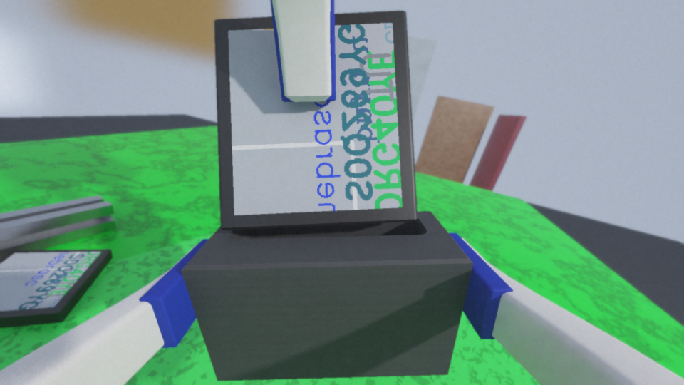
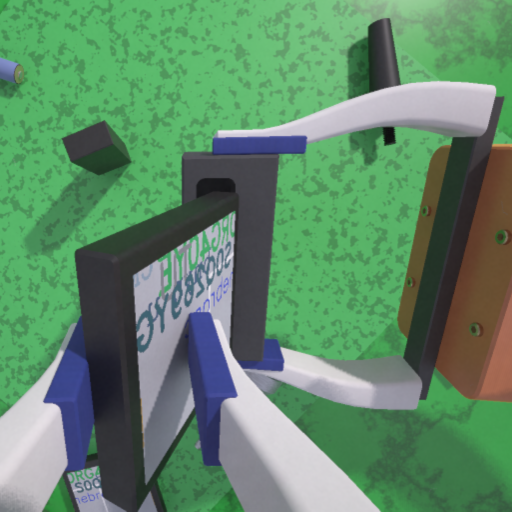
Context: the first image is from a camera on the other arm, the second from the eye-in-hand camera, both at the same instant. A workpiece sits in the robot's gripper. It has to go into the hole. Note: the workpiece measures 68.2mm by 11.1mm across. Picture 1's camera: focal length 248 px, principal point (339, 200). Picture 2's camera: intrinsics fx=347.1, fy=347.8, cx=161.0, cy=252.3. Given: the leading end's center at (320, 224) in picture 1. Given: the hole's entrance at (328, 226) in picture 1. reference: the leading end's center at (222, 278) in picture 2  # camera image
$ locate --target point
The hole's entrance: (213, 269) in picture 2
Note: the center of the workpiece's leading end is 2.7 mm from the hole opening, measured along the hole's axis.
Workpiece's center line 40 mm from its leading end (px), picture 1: (315, 115)
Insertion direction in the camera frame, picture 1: [0.02, 0.92, 0.39]
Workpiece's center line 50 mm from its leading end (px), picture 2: (160, 342)
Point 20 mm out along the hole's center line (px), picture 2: (216, 289)
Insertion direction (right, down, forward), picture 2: [0.08, -0.31, 0.95]
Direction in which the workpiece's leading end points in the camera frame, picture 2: [0.49, -0.30, 0.82]
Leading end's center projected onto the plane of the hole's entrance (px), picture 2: (221, 275)
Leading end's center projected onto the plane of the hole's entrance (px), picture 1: (320, 231)

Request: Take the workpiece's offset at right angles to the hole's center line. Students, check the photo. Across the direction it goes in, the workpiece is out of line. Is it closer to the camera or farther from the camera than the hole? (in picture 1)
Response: Closer

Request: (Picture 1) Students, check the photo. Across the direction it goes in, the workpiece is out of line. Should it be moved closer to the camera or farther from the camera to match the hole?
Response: Farther

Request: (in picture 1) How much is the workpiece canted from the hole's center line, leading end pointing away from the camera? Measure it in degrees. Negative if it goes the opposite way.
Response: -24.5

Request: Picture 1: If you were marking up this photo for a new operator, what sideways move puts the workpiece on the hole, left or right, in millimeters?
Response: Right, 3.0 mm

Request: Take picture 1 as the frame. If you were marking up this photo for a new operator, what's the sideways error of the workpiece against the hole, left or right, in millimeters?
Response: Left, 3.0 mm

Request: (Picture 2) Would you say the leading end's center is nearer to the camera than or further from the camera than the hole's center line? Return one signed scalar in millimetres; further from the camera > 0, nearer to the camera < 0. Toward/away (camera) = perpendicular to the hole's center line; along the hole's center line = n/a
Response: 3.4

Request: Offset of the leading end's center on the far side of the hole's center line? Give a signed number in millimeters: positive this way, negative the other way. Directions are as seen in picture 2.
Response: 3.4
